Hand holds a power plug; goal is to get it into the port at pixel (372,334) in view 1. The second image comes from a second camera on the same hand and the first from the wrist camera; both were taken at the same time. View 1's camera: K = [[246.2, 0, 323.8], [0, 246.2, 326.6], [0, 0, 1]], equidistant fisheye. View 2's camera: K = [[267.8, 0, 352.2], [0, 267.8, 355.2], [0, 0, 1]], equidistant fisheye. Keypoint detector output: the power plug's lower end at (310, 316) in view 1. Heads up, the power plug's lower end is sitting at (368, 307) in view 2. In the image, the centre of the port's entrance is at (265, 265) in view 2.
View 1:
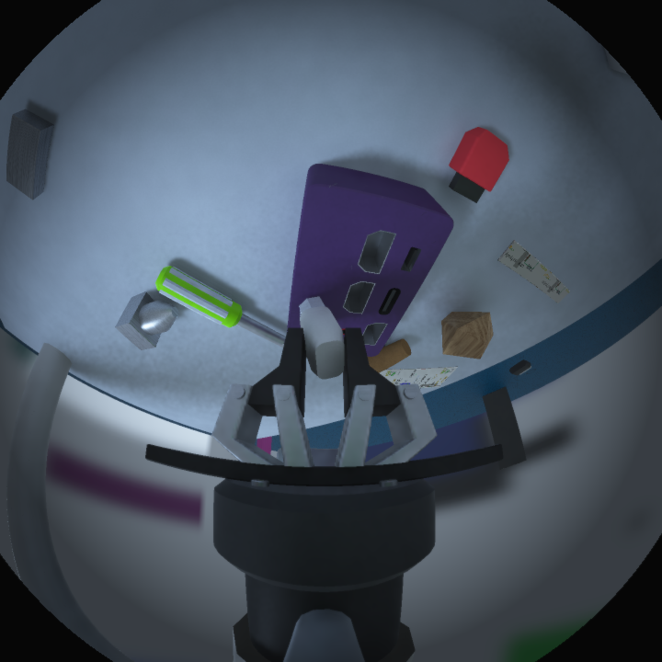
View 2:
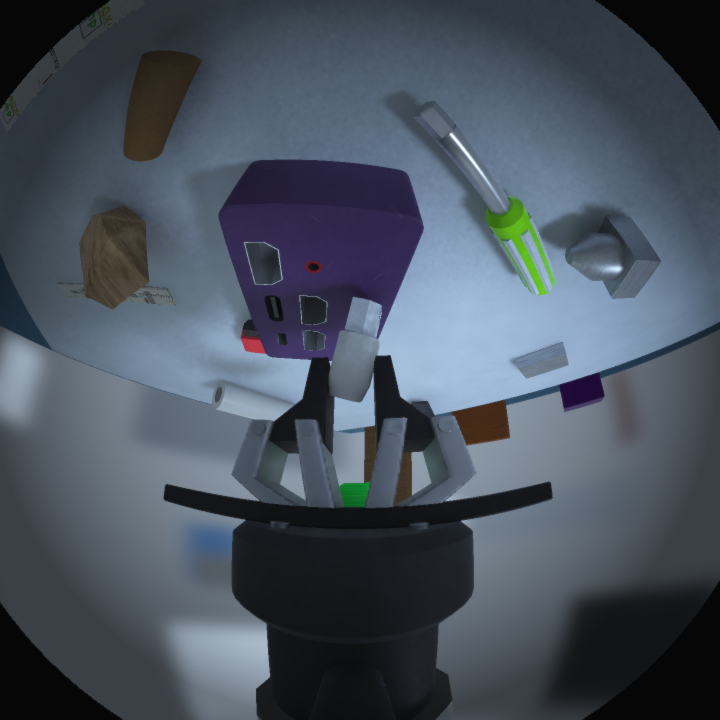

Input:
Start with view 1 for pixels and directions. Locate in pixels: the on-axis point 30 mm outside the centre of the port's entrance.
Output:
(379, 381)
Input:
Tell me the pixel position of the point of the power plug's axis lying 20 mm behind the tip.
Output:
(320, 339)
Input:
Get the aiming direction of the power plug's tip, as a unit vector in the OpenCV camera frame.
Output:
[-0.26, -0.52, 0.81]
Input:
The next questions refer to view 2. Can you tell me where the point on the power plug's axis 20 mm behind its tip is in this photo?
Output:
(356, 359)
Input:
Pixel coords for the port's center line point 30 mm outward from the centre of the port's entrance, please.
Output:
(245, 344)
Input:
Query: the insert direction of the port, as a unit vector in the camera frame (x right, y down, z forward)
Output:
[0.01, -0.91, 0.42]
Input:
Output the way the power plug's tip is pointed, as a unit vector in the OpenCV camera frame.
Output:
[0.24, -0.97, 0.09]
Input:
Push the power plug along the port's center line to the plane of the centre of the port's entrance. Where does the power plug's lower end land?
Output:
(368, 298)
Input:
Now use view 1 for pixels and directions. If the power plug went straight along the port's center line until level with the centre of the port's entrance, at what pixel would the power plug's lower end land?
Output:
(310, 309)
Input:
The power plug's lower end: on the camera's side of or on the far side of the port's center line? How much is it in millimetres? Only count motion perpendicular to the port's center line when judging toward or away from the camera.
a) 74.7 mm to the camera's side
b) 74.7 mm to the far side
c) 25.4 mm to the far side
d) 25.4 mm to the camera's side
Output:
d
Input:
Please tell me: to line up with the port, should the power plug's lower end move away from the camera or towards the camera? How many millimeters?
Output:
25.4 mm away
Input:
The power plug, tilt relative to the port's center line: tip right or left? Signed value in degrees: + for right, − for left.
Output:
-16
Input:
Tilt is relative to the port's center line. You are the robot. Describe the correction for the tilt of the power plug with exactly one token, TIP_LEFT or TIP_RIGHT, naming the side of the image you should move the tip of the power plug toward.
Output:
TIP_RIGHT
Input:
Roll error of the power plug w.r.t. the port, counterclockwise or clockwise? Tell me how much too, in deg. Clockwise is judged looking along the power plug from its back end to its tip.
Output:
10° counterclockwise
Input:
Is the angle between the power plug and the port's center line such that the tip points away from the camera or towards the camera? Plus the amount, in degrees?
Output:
17° away
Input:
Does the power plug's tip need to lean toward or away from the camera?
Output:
It needs to lean toward the camera.
